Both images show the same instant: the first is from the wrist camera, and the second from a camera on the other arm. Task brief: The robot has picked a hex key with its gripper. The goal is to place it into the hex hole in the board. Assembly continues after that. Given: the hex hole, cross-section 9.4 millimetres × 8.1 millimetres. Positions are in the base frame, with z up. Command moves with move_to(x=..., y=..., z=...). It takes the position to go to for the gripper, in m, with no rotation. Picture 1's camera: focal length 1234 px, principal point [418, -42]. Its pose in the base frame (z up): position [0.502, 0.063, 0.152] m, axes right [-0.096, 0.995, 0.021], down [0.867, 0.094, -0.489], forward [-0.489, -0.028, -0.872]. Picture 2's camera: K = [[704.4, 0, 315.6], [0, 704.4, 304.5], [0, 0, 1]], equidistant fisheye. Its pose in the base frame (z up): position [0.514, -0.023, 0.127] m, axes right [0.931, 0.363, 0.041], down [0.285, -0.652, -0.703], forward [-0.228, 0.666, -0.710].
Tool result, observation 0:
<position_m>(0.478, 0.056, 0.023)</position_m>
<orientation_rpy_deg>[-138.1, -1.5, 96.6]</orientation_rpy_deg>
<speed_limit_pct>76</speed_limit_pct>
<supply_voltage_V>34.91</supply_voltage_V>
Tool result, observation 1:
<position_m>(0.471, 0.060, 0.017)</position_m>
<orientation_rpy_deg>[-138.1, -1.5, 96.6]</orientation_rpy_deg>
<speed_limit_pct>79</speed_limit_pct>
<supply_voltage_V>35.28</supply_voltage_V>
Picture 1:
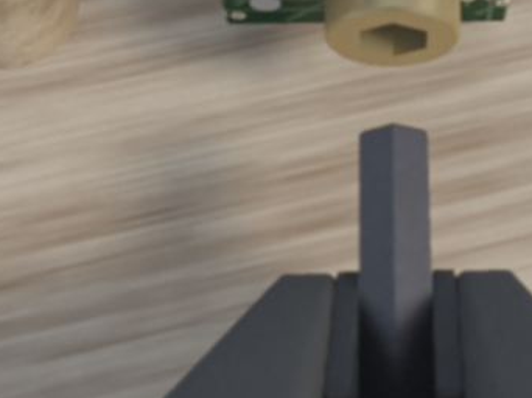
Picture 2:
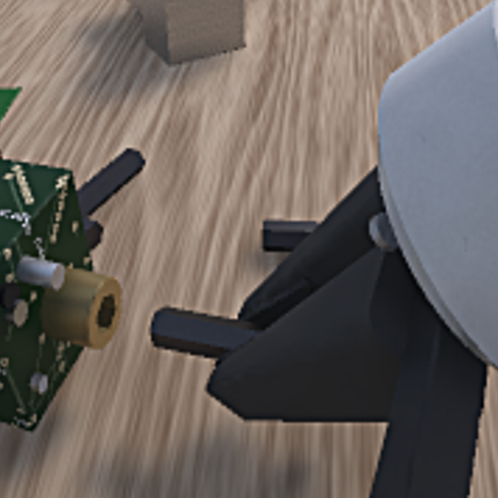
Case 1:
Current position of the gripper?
(0.471, 0.060, 0.017)

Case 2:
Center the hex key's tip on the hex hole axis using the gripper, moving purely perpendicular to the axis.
move_to(x=0.471, y=0.060, z=0.017)
